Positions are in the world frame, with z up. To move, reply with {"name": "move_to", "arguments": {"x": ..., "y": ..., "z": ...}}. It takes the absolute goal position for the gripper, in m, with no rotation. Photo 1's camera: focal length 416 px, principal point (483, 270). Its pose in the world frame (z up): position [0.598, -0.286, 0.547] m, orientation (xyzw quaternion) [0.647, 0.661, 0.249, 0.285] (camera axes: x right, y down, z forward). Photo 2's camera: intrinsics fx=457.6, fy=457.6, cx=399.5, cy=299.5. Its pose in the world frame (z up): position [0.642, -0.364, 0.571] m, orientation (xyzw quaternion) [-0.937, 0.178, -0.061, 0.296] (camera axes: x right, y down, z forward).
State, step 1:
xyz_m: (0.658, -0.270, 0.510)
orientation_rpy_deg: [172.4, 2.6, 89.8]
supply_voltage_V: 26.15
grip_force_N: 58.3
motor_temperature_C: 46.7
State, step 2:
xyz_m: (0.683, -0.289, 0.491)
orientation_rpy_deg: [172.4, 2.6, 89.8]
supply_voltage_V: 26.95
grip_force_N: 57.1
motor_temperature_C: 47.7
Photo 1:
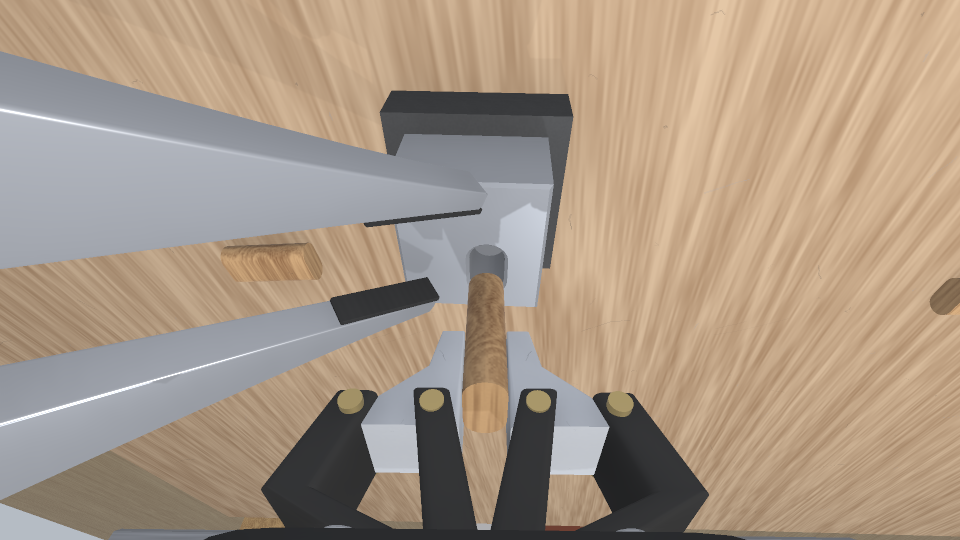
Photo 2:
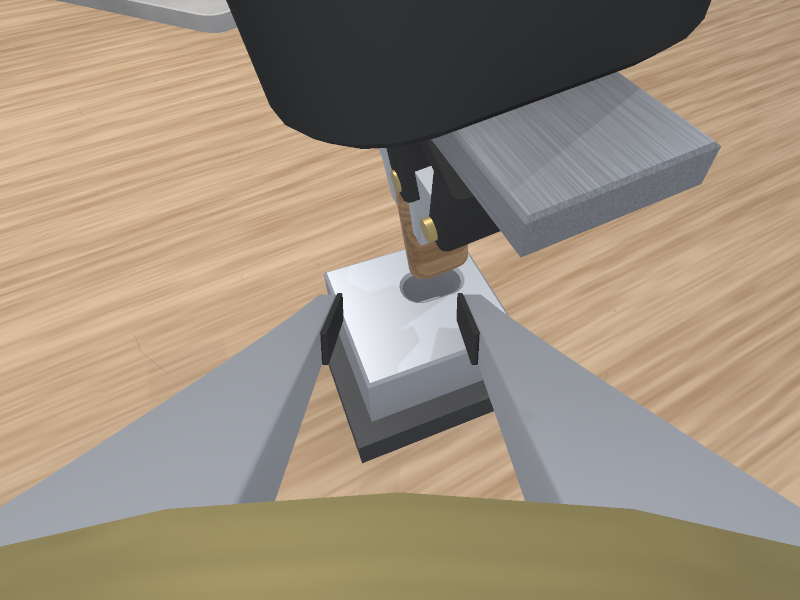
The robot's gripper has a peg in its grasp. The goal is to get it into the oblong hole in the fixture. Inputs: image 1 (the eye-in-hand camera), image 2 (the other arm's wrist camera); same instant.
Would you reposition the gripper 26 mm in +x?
{"name": "move_to", "arguments": {"x": 0.709, "y": -0.289, "z": 0.491}}

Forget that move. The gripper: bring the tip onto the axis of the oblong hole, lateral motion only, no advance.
{"name": "move_to", "arguments": {"x": 0.682, "y": -0.289, "z": 0.491}}

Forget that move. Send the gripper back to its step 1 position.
{"name": "move_to", "arguments": {"x": 0.658, "y": -0.270, "z": 0.510}}
